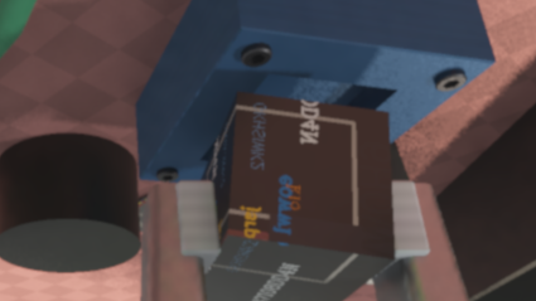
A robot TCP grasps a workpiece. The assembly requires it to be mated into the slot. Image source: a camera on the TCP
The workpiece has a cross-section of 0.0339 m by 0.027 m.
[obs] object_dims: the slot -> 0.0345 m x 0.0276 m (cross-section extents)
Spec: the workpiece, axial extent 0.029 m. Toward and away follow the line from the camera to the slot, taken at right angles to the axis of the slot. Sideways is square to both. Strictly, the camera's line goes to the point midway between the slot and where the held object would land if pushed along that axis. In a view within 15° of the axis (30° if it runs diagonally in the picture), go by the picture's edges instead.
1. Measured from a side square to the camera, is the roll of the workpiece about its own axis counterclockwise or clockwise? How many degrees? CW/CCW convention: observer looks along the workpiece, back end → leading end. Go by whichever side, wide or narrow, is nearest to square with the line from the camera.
clockwise, 16°

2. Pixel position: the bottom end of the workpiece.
(282, 150)

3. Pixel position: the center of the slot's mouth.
(289, 128)

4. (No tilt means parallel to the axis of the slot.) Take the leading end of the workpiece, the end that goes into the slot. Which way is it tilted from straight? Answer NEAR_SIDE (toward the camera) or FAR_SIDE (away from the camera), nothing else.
FAR_SIDE

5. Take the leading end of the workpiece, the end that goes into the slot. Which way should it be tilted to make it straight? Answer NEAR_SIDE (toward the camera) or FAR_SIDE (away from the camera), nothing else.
NEAR_SIDE

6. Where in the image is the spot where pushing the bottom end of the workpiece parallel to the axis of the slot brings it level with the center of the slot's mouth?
(277, 112)

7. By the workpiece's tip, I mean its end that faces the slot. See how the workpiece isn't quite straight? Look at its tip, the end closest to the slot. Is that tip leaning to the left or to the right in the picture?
Right

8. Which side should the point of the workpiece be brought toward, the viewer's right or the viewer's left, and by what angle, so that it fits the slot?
The viewer's left, 8°

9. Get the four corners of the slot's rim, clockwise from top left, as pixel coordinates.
(269, 73), (398, 89), (305, 170), (199, 160)

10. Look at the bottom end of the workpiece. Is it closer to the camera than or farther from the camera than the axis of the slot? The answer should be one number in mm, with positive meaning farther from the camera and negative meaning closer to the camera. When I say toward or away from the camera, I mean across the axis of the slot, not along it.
-7.6

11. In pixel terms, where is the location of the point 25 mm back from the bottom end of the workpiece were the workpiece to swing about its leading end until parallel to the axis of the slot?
(299, 265)

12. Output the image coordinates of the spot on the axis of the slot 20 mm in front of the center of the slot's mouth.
(302, 211)

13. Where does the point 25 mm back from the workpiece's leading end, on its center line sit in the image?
(279, 262)

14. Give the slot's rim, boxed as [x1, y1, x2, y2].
[199, 73, 398, 170]

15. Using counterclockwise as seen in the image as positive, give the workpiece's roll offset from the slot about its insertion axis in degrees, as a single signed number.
11

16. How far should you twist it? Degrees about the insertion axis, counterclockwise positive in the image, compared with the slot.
-11
